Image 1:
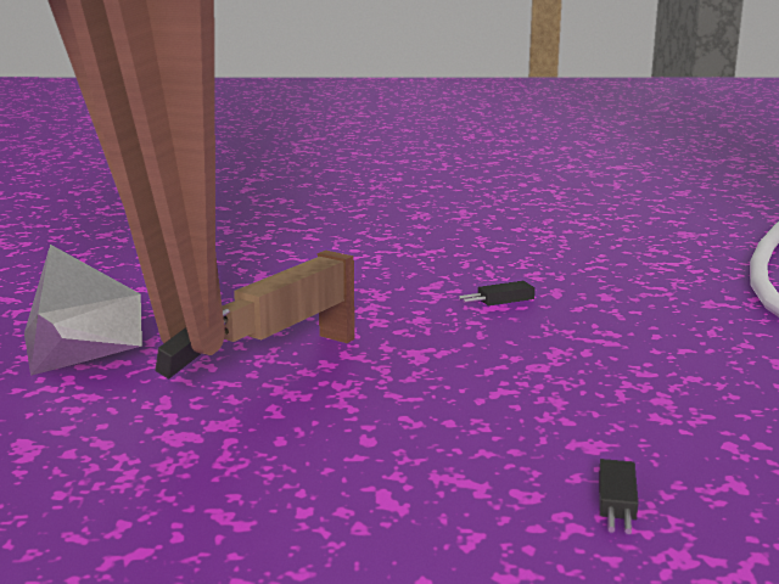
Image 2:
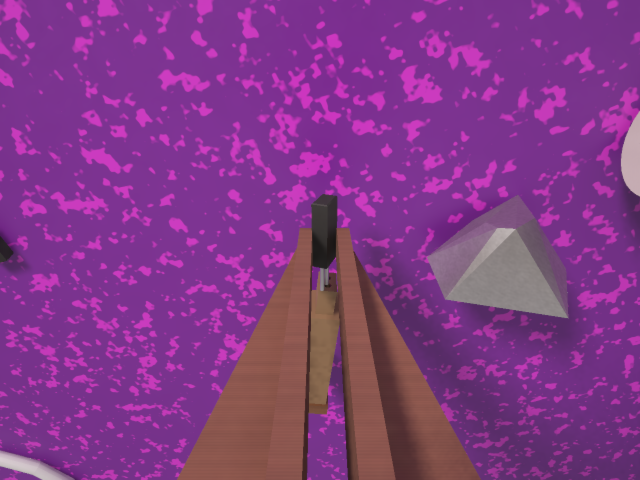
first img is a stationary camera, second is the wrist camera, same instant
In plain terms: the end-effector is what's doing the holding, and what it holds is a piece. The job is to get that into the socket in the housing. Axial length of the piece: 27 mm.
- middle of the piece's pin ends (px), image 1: (226, 315)
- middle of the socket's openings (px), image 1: (225, 325)
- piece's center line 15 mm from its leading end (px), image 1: (192, 341)
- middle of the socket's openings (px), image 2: (327, 281)
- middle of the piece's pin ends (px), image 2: (324, 286)
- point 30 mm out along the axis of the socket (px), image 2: (340, 192)
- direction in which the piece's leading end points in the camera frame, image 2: [0.00, 0.90, 0.43]
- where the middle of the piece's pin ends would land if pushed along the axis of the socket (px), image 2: (324, 287)
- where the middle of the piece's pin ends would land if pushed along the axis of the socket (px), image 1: (227, 315)

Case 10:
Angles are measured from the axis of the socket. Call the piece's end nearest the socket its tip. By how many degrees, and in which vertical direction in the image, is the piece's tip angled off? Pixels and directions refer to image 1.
10.5° up

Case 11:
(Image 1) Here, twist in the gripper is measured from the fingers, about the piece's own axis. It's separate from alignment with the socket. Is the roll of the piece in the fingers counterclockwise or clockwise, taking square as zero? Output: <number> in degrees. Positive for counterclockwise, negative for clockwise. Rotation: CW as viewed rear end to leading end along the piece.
-21.0

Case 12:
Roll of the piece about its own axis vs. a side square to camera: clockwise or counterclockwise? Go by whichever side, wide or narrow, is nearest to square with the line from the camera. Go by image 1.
counterclockwise

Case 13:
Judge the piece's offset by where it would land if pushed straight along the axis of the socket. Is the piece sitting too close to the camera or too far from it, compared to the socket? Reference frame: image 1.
Too close

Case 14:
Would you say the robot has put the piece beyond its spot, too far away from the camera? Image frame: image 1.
No

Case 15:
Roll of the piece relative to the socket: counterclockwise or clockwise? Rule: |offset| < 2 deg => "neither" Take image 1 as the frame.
clockwise

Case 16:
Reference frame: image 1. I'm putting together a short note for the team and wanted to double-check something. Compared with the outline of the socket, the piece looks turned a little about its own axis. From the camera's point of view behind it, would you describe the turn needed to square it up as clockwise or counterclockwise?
Counterclockwise

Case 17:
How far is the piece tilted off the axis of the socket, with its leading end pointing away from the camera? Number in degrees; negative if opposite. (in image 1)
1.0

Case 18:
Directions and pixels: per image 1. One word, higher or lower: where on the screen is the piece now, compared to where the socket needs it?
higher

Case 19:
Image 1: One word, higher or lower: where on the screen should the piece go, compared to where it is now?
lower

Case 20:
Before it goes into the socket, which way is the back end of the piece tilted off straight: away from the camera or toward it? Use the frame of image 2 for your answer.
The back end is tilted 8.2° away from the camera.

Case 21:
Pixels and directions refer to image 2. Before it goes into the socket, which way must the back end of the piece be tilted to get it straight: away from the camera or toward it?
The back end must be tilted 8.2° toward the camera.
